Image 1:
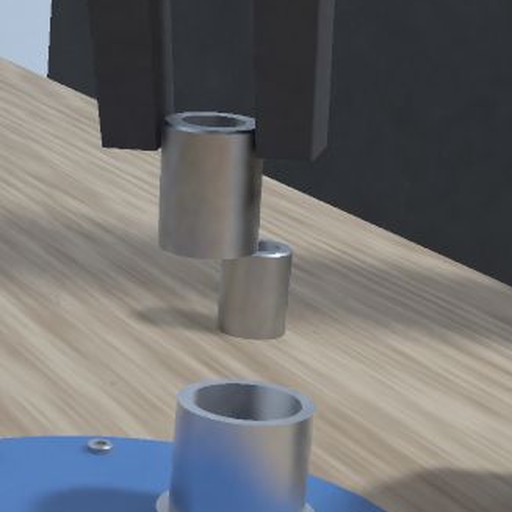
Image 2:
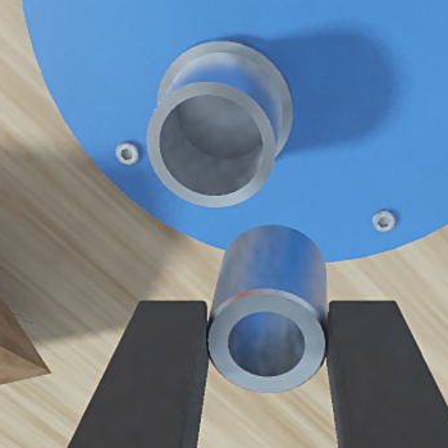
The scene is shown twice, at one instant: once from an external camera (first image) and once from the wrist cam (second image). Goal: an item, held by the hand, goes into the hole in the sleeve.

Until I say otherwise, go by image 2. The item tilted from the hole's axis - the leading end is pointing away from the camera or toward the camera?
Away

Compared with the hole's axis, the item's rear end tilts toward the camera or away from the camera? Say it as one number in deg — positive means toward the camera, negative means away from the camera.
3

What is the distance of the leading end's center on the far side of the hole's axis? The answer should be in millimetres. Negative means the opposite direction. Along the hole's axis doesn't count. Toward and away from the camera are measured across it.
9.2
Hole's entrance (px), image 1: (246, 401)
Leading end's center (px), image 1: (208, 245)
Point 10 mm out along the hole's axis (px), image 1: (252, 342)
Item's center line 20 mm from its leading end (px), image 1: (213, 128)
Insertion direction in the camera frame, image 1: [-0.10, 0.96, 0.28]
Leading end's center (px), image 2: (273, 273)
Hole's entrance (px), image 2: (210, 147)
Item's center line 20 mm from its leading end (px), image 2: (266, 340)
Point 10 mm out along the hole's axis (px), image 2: (202, 169)
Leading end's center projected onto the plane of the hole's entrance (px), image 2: (281, 215)
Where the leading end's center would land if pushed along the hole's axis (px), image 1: (197, 368)
